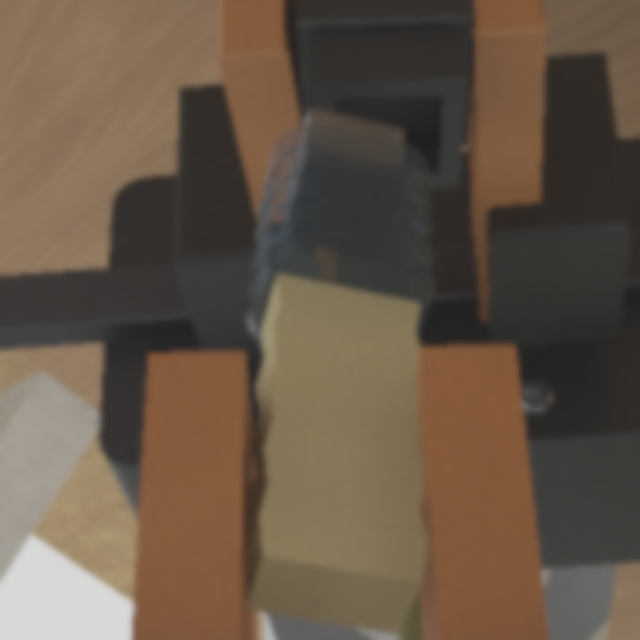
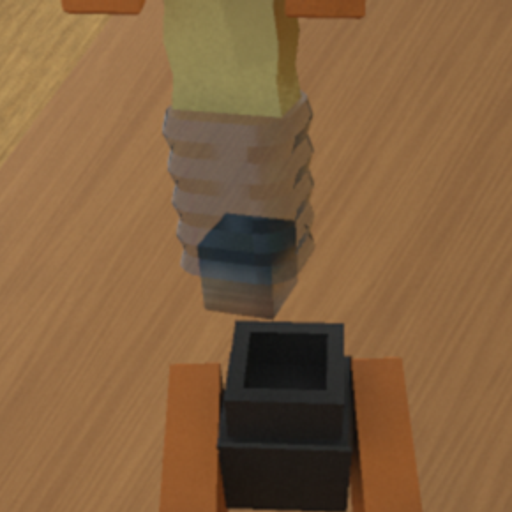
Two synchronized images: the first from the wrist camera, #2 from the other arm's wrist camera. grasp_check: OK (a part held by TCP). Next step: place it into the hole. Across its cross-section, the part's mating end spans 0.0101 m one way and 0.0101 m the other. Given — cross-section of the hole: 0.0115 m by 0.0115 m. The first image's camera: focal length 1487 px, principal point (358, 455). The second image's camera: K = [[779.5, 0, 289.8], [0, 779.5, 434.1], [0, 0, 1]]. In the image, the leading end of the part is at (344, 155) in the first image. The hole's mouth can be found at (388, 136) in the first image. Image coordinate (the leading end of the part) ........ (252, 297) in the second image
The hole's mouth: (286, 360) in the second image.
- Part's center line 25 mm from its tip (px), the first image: (340, 311)
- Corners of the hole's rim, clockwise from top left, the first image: (335, 98), (442, 95), (439, 172), (338, 176)
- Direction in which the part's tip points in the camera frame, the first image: [0.01, -0.72, 0.70]
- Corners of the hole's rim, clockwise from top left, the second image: (250, 331), (328, 333), (326, 390), (243, 388)
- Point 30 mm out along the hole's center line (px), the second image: (283, 168)
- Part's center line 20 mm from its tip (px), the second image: (241, 154)
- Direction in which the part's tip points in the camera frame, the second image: [0.04, 0.76, 0.64]
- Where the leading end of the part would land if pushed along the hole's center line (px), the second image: (254, 337)
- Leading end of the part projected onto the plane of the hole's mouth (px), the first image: (342, 106)
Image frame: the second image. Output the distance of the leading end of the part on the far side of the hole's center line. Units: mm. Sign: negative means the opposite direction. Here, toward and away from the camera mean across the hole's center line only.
5.0
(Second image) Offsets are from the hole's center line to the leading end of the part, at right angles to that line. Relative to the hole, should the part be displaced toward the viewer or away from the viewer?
Toward the viewer
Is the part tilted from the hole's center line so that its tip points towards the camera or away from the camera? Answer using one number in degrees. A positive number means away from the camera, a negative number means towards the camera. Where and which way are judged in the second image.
-10
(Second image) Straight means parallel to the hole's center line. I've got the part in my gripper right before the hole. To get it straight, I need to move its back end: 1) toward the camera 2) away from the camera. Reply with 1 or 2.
1
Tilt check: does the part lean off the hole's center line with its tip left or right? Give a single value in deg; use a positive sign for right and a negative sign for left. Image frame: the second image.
1
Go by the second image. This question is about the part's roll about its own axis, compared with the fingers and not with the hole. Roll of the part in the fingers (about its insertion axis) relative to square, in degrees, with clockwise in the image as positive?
15°
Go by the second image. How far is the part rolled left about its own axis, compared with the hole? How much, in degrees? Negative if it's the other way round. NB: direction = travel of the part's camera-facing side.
16
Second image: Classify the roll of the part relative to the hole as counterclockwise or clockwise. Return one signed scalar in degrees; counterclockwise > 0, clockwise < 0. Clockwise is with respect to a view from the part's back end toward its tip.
-16
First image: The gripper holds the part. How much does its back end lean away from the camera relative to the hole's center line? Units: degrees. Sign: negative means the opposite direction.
-10
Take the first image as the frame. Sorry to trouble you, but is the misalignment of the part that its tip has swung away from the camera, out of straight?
Yes
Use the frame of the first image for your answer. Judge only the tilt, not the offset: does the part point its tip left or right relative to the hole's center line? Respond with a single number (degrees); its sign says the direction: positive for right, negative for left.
2
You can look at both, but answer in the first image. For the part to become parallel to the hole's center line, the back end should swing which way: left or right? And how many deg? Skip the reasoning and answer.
2° right
